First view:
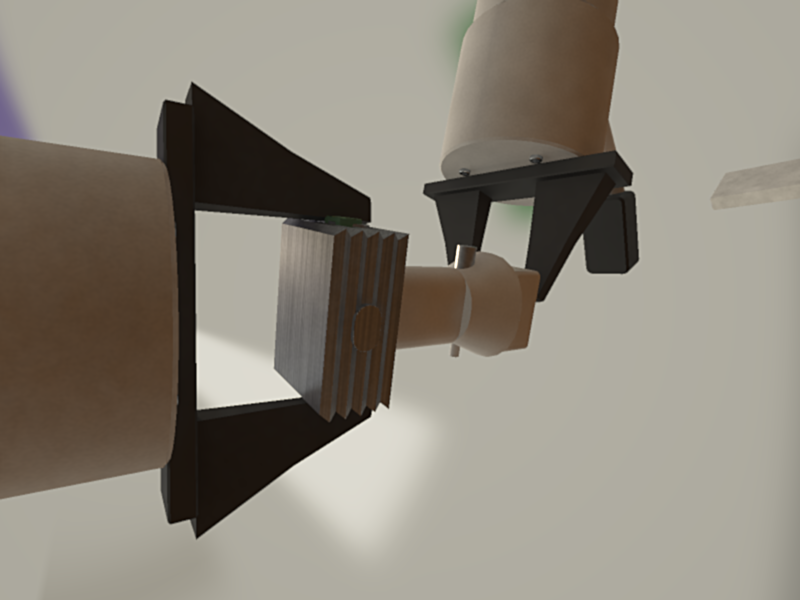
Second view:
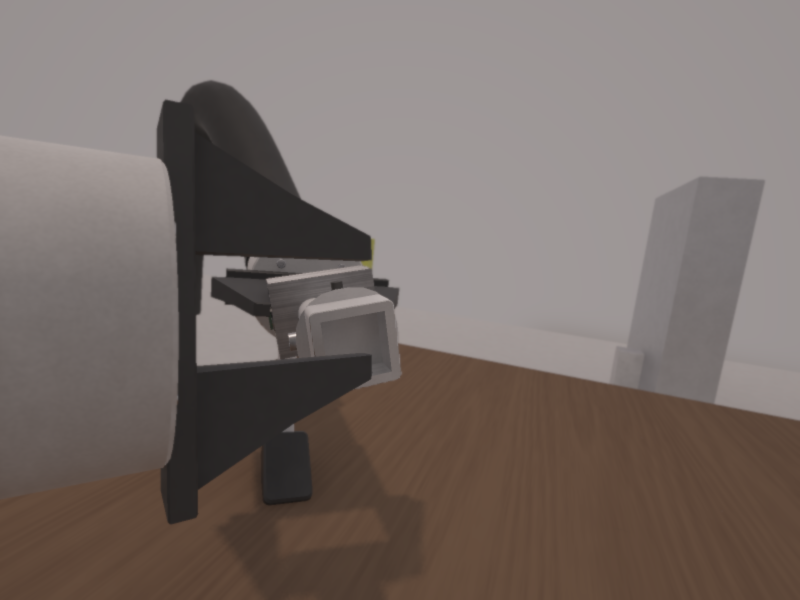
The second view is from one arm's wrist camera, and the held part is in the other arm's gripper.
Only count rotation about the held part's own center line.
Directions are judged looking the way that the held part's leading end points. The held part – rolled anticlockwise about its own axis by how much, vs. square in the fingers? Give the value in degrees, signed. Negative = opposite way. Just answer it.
-12
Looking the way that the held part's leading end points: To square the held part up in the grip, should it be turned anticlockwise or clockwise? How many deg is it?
12° anticlockwise
